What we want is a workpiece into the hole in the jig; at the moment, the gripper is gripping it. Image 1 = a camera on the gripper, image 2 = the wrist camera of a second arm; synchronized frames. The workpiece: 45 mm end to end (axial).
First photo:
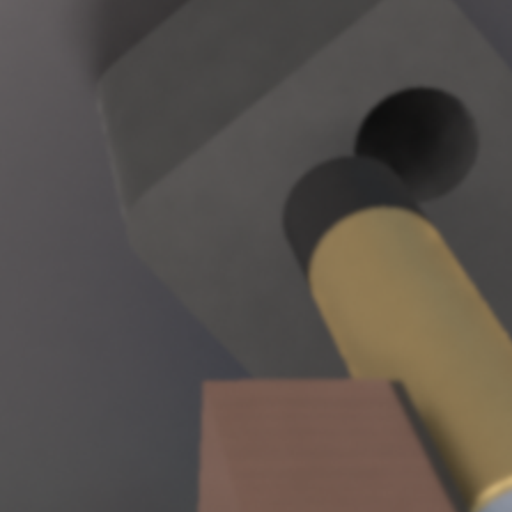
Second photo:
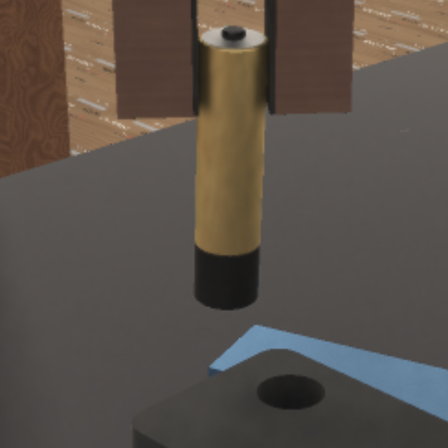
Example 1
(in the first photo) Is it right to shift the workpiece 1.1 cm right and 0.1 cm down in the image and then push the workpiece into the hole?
No. Swing the workpiece's rear end 2° up in the image, pivoting on its leading end. Then make that move, and slide it straight in.
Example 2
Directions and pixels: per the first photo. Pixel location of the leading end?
[344, 212]
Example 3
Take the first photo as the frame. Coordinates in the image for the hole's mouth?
[416, 145]
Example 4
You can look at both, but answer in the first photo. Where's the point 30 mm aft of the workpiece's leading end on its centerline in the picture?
[461, 415]
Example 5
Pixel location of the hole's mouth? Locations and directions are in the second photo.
[290, 391]
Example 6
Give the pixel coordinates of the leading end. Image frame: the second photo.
[225, 296]
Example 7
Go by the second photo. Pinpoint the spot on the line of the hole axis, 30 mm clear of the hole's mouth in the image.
[292, 228]
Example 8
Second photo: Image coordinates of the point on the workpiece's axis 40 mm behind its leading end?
[232, 63]
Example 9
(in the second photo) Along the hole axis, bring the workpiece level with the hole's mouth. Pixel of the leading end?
[226, 390]
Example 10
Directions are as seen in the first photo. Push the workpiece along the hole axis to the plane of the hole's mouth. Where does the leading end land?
[302, 135]
